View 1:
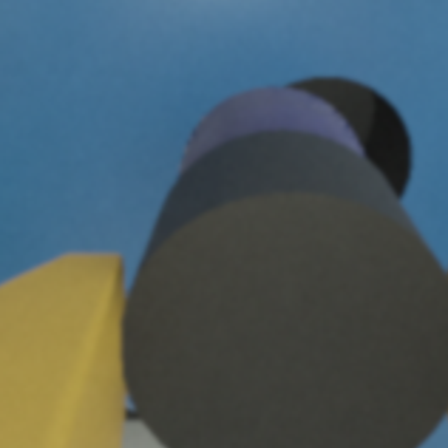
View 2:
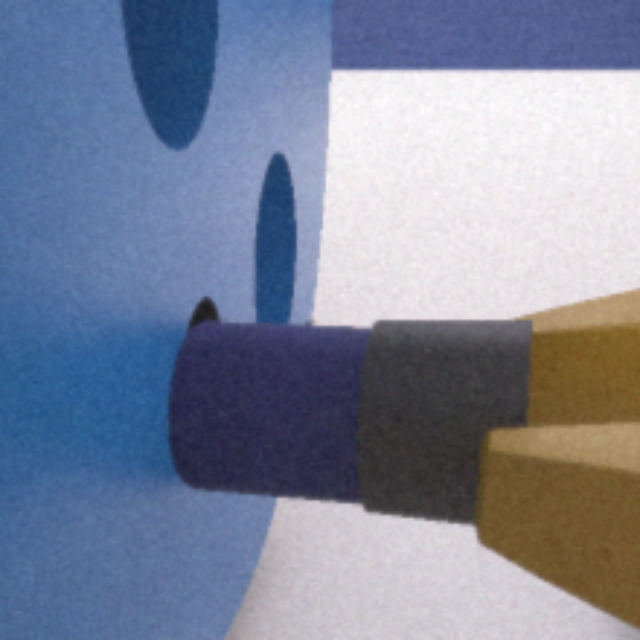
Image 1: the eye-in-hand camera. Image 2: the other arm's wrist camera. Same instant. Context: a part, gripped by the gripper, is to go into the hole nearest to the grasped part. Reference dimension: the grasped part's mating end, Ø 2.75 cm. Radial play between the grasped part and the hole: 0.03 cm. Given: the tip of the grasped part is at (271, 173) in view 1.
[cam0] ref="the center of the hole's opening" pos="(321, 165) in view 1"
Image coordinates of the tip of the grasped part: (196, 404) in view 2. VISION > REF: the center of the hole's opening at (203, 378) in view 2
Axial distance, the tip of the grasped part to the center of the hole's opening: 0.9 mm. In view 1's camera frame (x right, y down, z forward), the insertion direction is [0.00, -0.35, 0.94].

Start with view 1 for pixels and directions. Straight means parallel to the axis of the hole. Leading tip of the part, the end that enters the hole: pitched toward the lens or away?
Away
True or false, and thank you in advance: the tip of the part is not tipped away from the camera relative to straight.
False
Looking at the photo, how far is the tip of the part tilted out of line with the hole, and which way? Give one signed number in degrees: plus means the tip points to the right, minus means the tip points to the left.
2°
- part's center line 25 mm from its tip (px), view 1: (277, 237)
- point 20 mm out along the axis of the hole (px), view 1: (344, 217)
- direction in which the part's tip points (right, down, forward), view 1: [0.05, -0.32, 0.95]
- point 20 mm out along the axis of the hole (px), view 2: (319, 386)
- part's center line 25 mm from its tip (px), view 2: (347, 414)
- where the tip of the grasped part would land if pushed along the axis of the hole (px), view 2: (191, 404)
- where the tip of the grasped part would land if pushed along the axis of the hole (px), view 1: (270, 170)
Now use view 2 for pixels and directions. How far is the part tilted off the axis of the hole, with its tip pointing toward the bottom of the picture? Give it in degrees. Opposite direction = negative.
0
